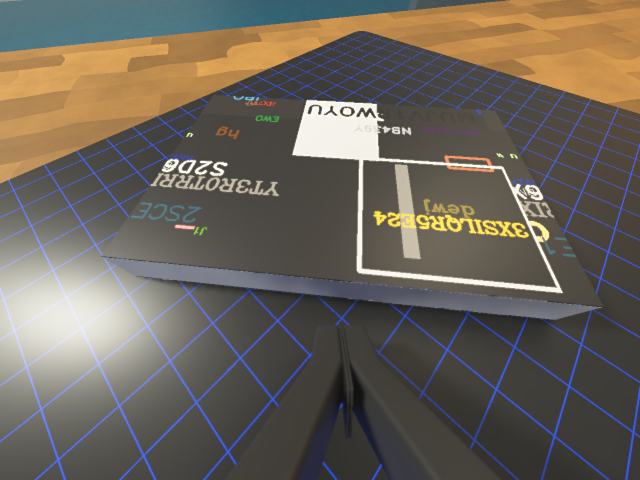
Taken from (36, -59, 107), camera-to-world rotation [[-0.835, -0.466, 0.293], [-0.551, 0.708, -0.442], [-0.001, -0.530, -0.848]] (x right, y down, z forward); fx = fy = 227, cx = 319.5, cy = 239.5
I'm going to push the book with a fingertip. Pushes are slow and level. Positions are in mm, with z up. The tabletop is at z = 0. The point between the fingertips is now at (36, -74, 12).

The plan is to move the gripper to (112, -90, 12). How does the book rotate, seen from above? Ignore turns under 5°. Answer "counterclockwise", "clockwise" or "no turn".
clockwise

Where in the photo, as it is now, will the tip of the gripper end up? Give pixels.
(230, 225)
